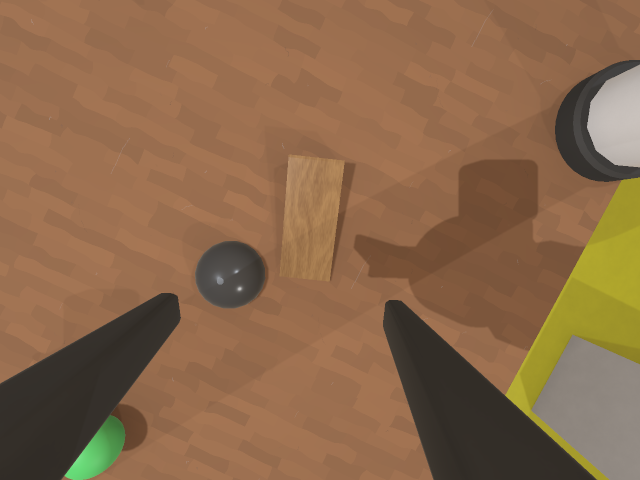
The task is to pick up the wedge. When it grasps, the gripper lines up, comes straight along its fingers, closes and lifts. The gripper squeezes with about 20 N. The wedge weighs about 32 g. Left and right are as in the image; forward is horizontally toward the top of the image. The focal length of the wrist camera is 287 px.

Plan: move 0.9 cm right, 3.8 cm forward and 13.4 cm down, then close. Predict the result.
The fingers miss it, and close on air.

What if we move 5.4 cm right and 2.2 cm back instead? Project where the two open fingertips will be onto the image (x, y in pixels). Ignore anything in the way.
[355, 377] and [554, 382]

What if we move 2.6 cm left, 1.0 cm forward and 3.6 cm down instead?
[158, 258] and [304, 263]
